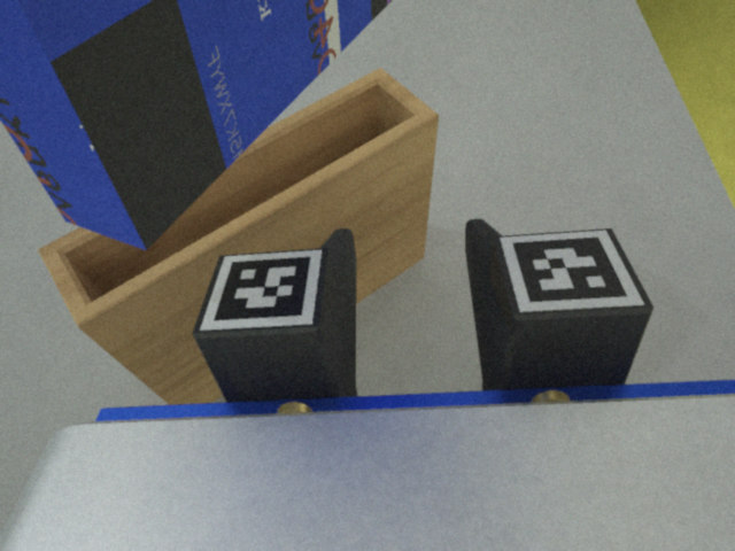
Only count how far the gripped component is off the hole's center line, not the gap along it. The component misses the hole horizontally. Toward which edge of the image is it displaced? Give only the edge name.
right
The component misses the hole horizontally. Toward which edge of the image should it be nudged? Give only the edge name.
left
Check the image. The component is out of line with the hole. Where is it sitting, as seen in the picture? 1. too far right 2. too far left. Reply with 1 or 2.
1
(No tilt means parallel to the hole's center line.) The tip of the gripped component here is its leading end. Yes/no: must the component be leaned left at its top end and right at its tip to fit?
yes
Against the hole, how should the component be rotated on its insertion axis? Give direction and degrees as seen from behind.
Clockwise 28.6°
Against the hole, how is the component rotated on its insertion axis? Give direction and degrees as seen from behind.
Anticlockwise 28.6°
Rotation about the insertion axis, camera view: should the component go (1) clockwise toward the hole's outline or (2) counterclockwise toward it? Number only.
1
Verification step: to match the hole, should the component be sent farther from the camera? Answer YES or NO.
YES
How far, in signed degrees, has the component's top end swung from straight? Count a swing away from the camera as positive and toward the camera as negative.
+9.1°
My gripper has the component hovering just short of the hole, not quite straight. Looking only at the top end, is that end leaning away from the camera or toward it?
Away from the camera.
